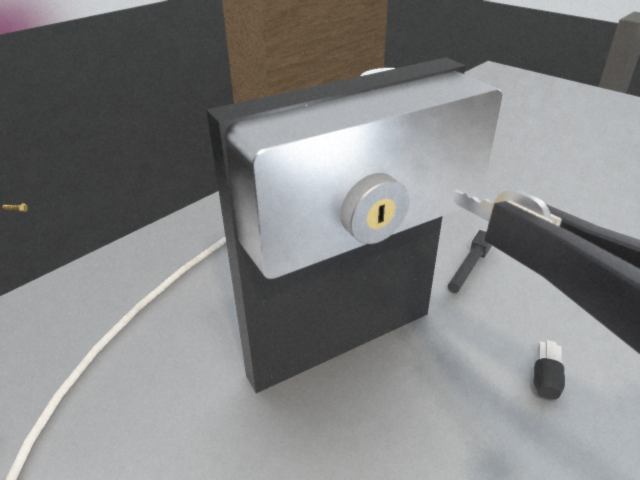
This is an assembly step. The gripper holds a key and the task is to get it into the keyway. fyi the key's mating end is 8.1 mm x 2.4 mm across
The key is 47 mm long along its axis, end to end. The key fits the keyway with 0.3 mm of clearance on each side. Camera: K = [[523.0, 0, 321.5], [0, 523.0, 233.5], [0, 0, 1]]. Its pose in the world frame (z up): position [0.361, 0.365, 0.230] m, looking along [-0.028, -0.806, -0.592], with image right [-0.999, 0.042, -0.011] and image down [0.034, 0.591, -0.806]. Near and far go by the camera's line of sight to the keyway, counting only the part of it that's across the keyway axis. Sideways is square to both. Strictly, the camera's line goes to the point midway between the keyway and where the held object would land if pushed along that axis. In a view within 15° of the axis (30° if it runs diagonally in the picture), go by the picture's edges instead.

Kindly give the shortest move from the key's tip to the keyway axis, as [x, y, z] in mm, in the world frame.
[32.9, 17.1, 0.1]
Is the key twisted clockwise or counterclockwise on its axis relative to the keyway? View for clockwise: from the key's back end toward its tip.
Clockwise
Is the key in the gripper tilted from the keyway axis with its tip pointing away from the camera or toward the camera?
Away
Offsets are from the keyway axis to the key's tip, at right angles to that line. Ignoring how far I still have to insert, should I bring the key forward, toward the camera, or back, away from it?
I should bring it forward.
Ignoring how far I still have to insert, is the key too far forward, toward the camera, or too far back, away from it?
It's too far back.
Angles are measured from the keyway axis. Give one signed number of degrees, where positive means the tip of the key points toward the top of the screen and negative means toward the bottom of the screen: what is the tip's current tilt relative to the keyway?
-5
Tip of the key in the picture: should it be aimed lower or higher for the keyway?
higher
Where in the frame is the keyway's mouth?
(381, 214)
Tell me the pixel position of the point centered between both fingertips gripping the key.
(507, 218)
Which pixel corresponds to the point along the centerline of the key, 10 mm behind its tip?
(471, 201)
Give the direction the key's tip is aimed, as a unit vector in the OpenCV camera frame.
[-0.52, -0.42, 0.75]
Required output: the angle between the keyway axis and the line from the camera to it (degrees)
49°
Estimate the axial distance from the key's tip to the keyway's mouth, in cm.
0.2 cm
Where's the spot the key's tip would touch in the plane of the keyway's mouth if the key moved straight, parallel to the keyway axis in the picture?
(450, 190)
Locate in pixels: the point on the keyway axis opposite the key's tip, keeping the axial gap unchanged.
(384, 216)
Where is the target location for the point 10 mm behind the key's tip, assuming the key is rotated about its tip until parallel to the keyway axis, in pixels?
(470, 203)
